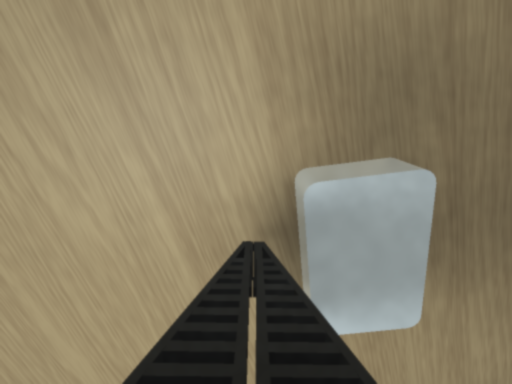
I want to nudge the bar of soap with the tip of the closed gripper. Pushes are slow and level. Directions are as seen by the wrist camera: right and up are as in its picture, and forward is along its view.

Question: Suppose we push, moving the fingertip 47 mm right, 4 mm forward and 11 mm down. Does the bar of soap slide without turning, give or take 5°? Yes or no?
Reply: No

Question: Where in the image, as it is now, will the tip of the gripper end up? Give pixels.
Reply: (338, 263)

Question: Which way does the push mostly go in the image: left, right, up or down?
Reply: right

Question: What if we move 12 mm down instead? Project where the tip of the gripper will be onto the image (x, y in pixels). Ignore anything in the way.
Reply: (253, 266)

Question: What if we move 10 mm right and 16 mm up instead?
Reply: (272, 216)

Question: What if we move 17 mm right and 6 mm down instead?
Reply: (284, 257)

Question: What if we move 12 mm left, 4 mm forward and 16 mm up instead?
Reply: (232, 215)
